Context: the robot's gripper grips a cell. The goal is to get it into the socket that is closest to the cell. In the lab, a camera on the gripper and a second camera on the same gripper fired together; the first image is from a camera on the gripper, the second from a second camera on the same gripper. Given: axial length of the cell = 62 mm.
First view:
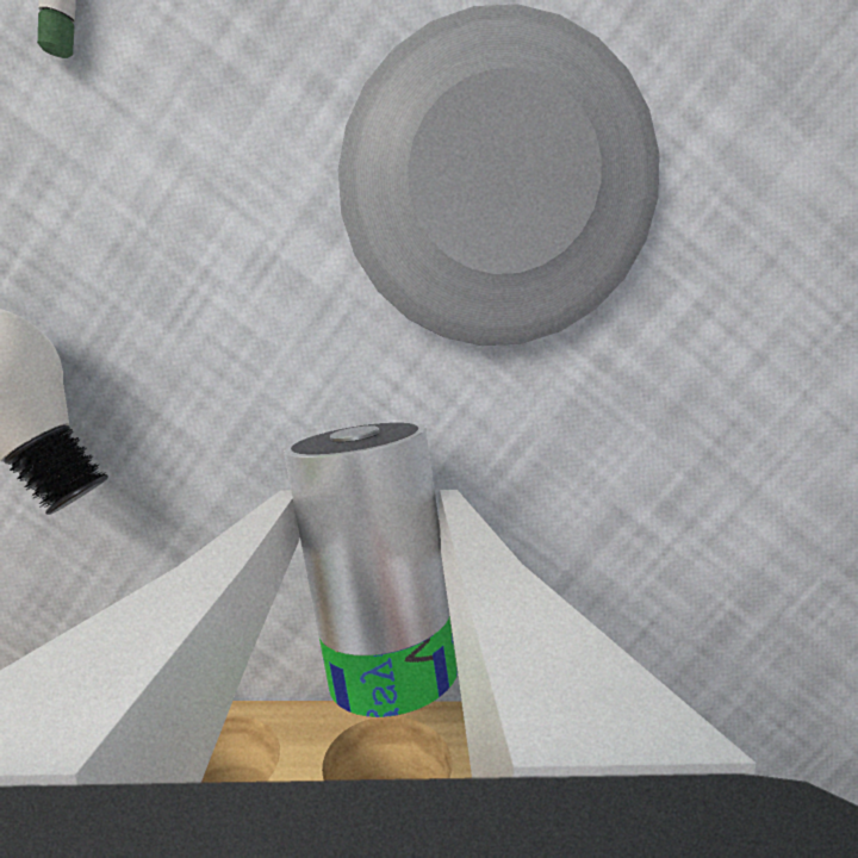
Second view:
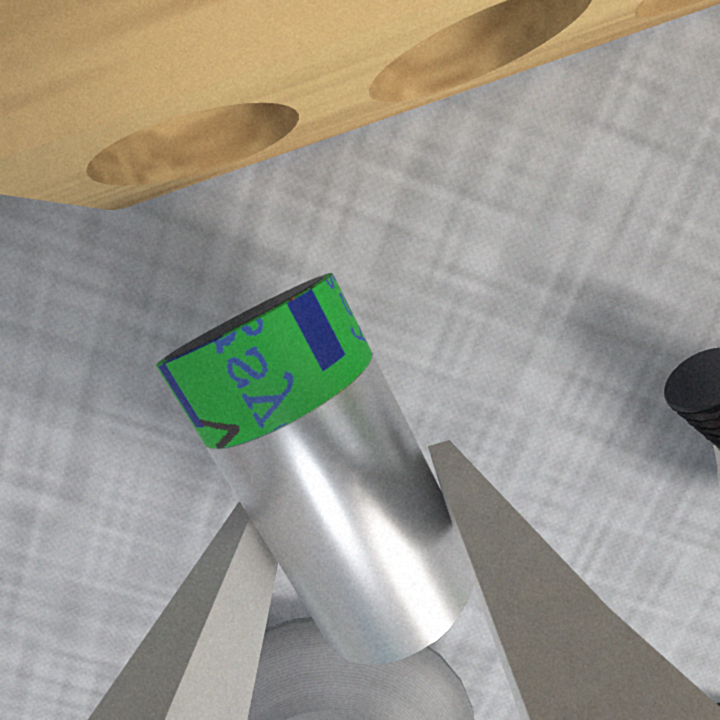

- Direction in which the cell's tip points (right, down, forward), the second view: [-0.44, -0.87, -0.23]
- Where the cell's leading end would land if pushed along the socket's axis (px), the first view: (394, 767)
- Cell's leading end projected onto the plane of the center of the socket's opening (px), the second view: (183, 150)
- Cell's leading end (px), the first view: (394, 672)
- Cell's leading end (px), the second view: (245, 315)
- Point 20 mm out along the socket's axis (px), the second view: (243, 269)
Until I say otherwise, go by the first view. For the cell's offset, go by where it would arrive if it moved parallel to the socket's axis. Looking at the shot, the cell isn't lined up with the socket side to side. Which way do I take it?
Left
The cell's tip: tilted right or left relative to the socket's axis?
Right
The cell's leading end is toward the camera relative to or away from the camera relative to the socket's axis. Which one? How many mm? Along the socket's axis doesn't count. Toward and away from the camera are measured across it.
Toward, 2.2 mm
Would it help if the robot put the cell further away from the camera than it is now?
Yes
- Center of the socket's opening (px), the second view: (198, 149)
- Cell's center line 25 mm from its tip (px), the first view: (379, 580)
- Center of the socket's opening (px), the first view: (387, 761)
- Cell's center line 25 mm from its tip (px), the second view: (313, 437)
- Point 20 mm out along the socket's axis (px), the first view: (387, 693)
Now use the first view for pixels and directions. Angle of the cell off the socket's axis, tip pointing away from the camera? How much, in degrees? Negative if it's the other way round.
-1
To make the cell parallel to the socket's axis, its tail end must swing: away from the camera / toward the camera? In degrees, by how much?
Toward, 1 degree
